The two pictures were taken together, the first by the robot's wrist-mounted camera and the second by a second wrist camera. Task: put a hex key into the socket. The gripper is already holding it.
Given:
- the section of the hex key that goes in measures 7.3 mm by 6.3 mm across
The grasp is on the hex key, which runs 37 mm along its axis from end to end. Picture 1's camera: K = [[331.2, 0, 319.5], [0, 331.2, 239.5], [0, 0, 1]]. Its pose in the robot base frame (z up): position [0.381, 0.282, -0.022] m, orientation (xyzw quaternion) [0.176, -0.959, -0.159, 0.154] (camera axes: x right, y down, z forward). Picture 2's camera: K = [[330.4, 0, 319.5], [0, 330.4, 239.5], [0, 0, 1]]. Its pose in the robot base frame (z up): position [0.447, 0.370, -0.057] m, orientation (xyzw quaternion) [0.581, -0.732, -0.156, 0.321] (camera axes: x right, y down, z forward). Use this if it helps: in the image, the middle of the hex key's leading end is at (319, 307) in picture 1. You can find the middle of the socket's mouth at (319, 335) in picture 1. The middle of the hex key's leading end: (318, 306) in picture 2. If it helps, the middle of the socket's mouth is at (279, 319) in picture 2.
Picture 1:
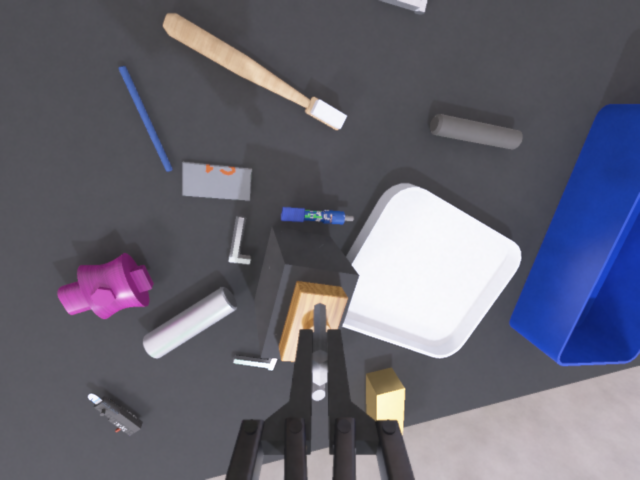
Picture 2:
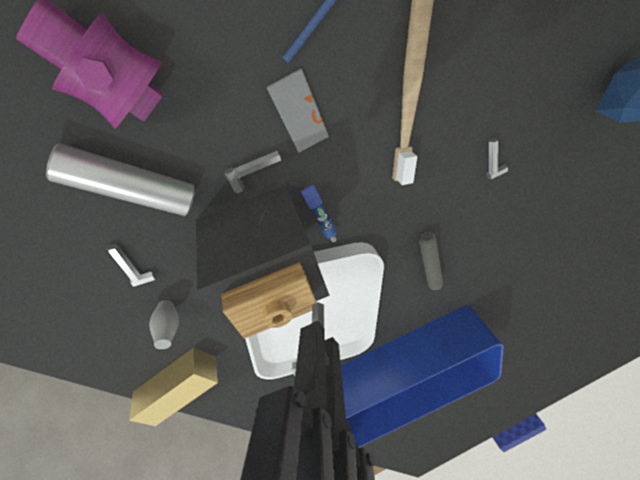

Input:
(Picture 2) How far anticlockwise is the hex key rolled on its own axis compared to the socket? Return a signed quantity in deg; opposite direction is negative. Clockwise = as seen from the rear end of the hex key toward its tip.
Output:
+17
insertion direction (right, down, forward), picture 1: [-0.24, -0.36, 0.90]
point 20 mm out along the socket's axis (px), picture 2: (286, 350)

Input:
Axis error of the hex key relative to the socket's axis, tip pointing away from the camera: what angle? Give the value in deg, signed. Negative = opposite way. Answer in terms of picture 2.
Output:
+9

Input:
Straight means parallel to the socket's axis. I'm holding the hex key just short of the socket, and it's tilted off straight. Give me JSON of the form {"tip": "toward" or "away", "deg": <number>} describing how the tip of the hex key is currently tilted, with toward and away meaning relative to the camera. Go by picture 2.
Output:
{"tip": "away", "deg": 9}

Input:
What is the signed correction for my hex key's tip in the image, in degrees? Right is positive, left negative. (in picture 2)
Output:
-16°

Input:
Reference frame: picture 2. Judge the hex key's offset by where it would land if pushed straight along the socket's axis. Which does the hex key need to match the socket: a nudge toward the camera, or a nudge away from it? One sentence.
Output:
It needs a nudge away from the camera.

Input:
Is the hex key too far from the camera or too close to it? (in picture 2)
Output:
Too close to the camera, by 10.5 mm.
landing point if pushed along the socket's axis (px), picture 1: (316, 298)
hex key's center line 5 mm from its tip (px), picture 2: (318, 313)
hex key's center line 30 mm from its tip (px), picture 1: (319, 356)
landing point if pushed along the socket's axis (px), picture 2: (313, 294)
